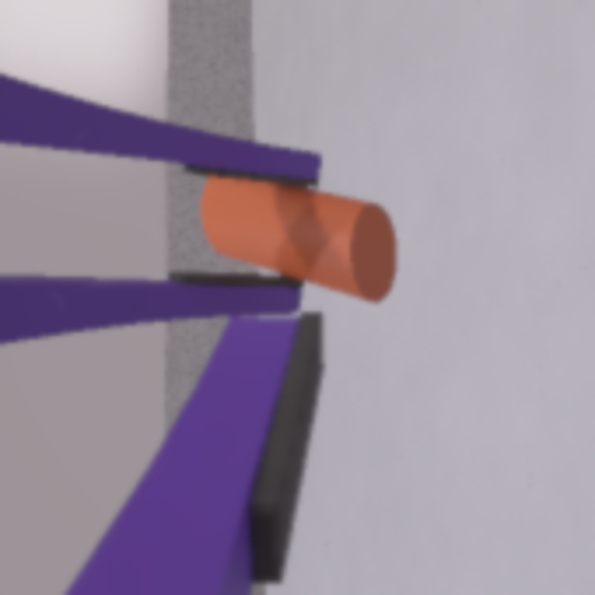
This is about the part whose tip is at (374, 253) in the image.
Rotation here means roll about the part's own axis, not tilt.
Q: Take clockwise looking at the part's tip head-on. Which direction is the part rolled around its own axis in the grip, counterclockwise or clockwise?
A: counterclockwise
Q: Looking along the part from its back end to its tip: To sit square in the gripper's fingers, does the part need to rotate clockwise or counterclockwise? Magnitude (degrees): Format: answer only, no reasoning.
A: 18° counterclockwise
